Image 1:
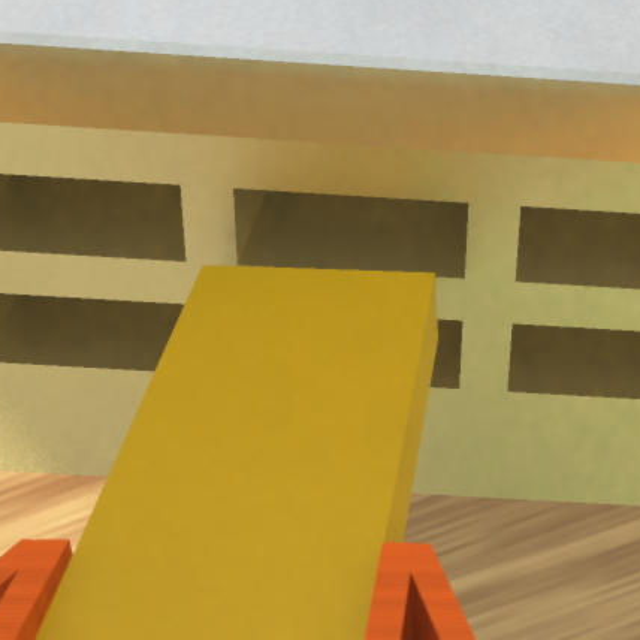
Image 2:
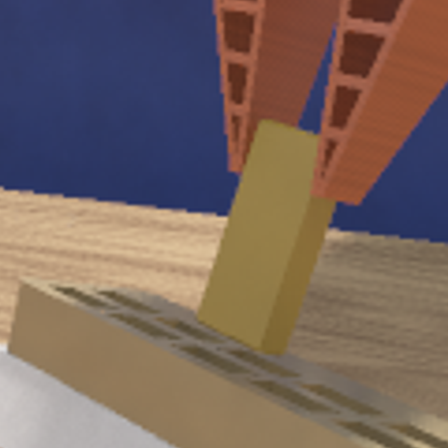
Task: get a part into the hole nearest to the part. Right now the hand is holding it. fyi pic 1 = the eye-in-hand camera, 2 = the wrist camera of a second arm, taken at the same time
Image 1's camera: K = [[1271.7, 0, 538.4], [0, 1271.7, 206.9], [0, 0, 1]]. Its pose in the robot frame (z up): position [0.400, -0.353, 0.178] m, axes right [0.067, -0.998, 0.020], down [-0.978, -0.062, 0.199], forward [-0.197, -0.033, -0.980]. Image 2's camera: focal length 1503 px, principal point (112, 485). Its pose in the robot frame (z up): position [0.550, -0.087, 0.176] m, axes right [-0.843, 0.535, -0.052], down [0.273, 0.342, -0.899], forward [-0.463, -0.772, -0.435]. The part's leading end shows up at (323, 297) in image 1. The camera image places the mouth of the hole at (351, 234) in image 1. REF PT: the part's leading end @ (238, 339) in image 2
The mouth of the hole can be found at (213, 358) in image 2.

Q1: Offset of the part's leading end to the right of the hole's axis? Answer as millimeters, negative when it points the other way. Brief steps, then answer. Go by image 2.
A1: Tip at (238, 339), hole at (213, 358)
Gap along the axis ≈ 5.2 mm
Pushed straight in, it lands at (232, 362)
Its miss has a component of 20.1 px to the right
Scale that way ≈ 4.58 px/mm
Offset = 20.1 / 4.58 = 4.4 mm
Final answer: 4.4
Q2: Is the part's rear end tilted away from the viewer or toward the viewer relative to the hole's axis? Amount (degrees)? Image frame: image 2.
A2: away, 1°
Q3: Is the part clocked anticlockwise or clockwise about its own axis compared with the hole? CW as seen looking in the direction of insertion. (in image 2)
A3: anticlockwise
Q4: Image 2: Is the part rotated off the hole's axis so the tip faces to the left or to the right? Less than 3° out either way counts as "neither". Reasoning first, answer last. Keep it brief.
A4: Tip at (238, 339)
30 mm back along its center line: (282, 206)
If it were straight, that would be at (270, 203)
The difference has a component of 12.6 px to the right
At about 4.71 px/mm, that's 12.6 / 4.71 = 2.7 mm
Its rear end leans asin(2.7 / 30) = 5° that way, so its tip points to the left
Final answer: left
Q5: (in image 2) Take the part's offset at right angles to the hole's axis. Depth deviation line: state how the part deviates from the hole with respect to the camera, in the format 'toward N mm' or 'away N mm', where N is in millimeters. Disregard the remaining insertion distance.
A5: away 1.1 mm
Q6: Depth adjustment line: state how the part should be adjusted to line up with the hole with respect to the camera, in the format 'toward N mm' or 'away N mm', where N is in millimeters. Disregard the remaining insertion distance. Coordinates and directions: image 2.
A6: toward 1.1 mm
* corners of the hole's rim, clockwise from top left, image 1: (233, 188), (468, 202), (464, 278), (237, 265)
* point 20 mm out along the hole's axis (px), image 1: (320, 355)
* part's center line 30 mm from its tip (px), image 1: (249, 540)
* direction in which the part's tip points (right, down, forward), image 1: [0.05, -0.56, 0.83]
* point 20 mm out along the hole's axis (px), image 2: (233, 269)
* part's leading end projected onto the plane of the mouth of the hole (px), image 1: (331, 268)
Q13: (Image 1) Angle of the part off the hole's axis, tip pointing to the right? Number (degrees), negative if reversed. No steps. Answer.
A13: 1
